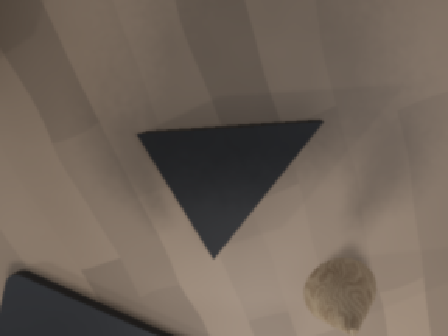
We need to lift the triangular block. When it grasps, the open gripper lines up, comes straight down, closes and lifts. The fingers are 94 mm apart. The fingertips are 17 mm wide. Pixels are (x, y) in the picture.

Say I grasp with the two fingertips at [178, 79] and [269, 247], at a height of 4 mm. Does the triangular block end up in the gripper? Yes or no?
Yes
